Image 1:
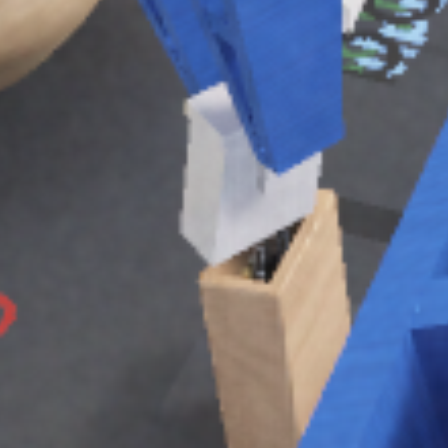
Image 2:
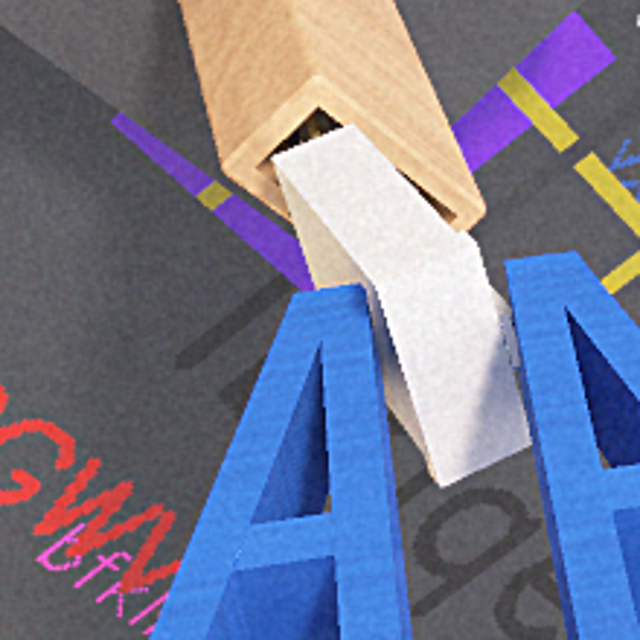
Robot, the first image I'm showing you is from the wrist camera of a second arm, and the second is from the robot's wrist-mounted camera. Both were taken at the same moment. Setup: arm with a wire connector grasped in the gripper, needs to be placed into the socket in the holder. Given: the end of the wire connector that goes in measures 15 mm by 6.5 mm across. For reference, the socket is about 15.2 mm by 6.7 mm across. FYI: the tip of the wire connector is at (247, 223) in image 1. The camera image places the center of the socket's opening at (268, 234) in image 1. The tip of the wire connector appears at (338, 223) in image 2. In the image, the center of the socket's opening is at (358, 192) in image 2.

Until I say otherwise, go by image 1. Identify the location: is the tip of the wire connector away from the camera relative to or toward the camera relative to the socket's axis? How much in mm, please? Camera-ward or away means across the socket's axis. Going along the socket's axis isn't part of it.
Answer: Away, 1.2 mm
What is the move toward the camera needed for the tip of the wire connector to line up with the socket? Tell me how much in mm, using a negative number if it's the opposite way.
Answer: 1.2
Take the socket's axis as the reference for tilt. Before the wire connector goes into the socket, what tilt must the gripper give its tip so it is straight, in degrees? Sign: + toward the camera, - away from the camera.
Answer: +7°
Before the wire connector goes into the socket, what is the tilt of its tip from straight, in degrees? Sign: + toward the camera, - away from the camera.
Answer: -7°
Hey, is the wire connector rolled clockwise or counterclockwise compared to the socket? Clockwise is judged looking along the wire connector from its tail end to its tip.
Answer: Clockwise
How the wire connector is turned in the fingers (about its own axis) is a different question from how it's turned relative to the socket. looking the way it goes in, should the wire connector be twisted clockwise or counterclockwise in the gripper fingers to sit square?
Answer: clockwise
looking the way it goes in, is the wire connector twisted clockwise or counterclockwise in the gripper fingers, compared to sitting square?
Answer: counterclockwise
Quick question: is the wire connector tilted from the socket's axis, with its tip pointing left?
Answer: Yes
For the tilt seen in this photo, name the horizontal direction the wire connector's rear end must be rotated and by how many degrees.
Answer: Left, 10°
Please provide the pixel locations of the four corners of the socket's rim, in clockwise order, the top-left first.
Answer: (266, 188), (317, 197), (269, 283), (216, 274)
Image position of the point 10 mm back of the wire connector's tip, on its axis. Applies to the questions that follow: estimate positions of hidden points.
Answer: (254, 168)
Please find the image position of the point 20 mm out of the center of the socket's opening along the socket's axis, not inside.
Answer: (250, 112)
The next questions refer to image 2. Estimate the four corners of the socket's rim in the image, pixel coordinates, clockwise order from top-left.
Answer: (254, 167), (318, 106), (458, 215), (396, 273)
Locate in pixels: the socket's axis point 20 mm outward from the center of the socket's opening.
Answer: (414, 349)
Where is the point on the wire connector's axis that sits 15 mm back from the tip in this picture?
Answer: (411, 311)
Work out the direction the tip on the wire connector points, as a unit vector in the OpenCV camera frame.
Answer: [-0.42, -0.39, 0.82]
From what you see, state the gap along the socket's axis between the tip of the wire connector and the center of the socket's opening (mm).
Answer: 1.3 mm
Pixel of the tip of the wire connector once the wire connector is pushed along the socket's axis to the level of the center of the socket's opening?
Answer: (335, 214)
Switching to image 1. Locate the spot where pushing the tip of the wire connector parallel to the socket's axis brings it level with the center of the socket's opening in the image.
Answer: (249, 231)
